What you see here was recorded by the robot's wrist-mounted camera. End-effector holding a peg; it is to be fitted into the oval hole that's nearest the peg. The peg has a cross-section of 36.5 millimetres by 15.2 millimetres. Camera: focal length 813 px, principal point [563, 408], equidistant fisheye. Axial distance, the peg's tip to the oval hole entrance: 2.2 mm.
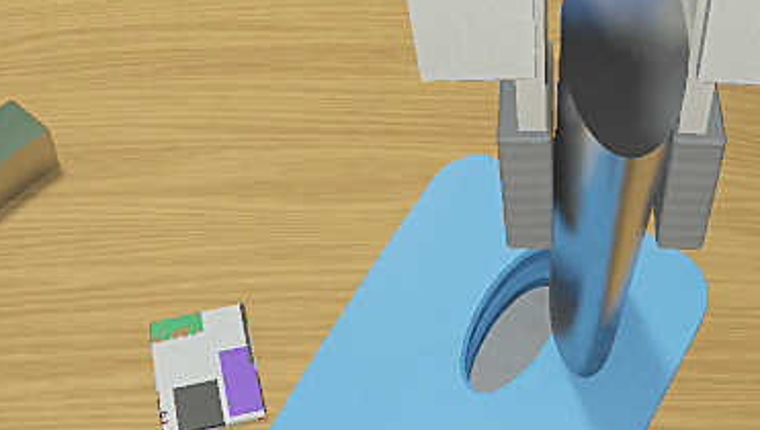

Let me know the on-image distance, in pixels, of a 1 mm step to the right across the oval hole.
4.6

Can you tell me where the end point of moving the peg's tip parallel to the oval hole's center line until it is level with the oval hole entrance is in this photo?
[582, 300]

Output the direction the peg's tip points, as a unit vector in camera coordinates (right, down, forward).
[-0.03, 0.23, 0.97]

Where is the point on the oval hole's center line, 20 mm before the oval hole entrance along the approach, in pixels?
[522, 279]

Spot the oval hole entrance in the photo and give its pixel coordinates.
[518, 316]

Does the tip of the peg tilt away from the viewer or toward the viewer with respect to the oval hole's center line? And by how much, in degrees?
1.1 degrees away

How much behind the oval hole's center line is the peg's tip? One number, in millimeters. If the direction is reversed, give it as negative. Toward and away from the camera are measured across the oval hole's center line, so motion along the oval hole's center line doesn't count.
6.4

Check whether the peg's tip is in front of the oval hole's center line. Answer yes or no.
no

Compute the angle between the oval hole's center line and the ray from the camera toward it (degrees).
20.7

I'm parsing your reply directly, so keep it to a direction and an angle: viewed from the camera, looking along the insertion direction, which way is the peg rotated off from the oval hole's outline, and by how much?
counterclockwise 28.1°

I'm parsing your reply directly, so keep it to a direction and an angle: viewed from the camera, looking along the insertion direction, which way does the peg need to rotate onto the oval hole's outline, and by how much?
clockwise 28.1°

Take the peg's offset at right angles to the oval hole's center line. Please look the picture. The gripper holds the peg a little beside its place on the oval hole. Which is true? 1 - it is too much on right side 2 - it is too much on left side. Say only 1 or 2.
1

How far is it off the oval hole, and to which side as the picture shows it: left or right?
13.0 mm to the right

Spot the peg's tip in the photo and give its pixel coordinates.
[584, 296]

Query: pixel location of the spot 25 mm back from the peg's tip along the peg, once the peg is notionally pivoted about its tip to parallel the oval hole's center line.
[598, 247]

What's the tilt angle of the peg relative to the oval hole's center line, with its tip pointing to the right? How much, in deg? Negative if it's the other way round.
2.8

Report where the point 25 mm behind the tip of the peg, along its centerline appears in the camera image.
[591, 248]
